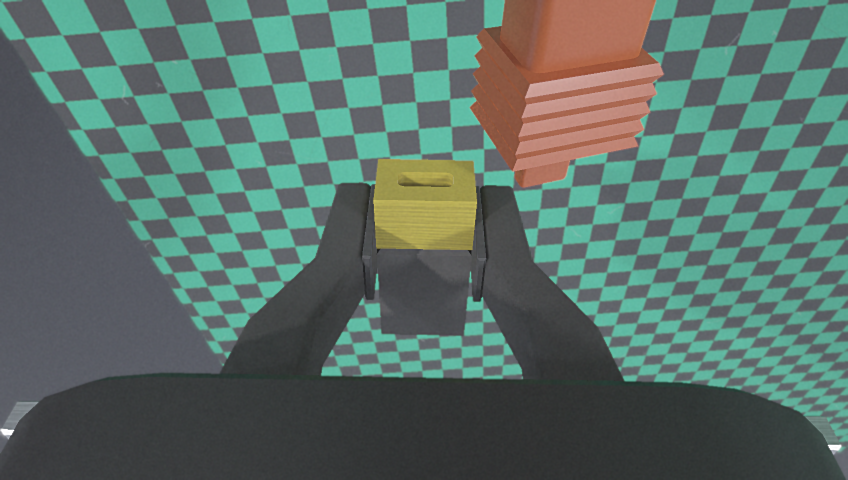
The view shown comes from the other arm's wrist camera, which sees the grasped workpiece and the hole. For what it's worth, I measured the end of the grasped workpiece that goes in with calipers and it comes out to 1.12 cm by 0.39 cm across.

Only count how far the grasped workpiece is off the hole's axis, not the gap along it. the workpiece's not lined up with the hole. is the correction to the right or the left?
to the left

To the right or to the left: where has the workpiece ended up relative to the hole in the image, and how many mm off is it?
To the right, 25 mm

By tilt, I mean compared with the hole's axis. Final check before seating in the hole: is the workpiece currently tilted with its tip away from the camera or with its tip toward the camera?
It is tilted with its tip 3° away from the camera.

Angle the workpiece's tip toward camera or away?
toward

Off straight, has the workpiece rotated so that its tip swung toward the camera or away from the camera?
Away from the camera

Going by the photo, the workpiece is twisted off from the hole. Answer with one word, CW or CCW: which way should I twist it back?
CW

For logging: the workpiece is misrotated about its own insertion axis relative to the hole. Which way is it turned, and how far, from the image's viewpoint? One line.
counterclockwise 19 degrees

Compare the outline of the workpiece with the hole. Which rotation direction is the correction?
Clockwise
